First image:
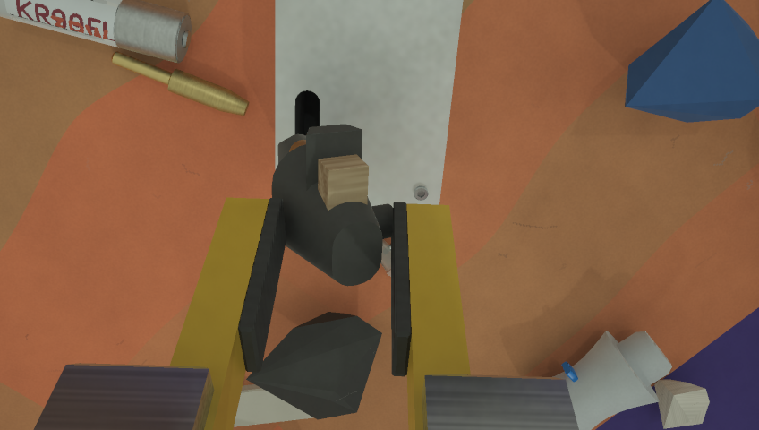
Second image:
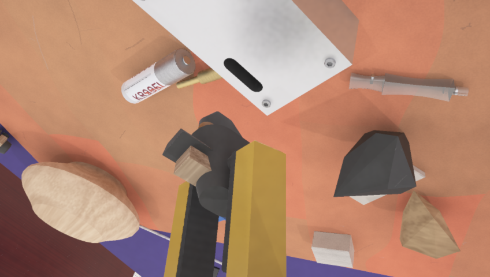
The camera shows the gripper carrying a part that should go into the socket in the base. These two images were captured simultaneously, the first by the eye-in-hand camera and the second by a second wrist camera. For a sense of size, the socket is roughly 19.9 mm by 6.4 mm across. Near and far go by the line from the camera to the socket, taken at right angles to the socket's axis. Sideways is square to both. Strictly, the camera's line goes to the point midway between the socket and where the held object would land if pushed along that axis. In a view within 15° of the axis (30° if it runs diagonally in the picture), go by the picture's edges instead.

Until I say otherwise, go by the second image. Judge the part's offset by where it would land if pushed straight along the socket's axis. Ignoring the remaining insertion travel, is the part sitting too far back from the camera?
Yes.
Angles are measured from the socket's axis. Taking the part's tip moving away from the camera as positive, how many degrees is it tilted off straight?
21.9°
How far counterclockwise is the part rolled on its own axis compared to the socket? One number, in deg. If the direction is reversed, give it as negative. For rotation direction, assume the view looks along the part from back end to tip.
+1.8
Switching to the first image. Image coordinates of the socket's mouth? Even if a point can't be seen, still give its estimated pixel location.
(307, 128)
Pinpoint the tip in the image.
(283, 157)
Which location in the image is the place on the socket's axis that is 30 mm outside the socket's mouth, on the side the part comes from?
(291, 164)
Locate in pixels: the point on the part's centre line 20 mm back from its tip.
(311, 193)
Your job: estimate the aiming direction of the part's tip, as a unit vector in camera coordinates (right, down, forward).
[-0.41, -0.44, 0.80]
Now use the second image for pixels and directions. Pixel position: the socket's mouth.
(243, 75)
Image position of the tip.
(223, 118)
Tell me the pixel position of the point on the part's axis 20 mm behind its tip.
(222, 148)
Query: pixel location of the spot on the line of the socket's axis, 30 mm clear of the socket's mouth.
(219, 127)
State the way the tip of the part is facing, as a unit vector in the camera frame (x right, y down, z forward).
[-0.04, -0.55, 0.83]
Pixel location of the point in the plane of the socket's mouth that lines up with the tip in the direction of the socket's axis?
(240, 80)
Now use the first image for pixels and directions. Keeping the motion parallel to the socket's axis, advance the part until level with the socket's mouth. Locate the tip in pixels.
(296, 131)
